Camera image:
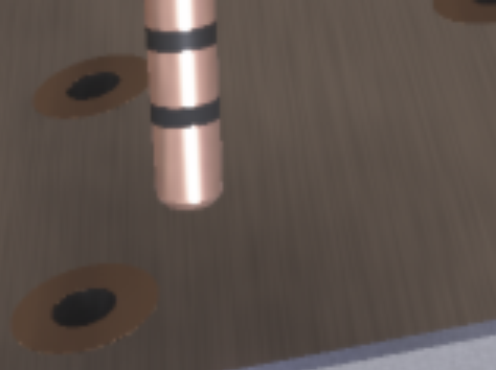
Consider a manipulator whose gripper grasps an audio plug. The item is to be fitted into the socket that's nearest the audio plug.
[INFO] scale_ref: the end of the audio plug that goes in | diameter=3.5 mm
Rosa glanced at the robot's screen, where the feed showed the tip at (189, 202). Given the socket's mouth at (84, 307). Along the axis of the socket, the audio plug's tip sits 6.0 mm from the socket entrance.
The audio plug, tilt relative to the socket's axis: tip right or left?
left
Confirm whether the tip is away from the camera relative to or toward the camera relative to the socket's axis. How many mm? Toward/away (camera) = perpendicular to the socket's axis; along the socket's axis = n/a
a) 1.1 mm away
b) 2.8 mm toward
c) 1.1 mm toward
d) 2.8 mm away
b
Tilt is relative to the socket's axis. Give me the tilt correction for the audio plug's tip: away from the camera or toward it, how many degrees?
Away from the camera, 10.0°
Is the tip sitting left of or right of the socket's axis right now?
right
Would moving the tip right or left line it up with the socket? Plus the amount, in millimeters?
7.1 mm left
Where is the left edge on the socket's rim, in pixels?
(51, 316)
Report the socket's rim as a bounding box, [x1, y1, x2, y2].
[51, 288, 116, 328]
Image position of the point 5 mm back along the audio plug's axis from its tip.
(184, 102)
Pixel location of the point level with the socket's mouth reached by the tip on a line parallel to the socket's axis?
(209, 300)
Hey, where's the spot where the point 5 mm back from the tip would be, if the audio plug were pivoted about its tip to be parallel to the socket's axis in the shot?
(171, 111)
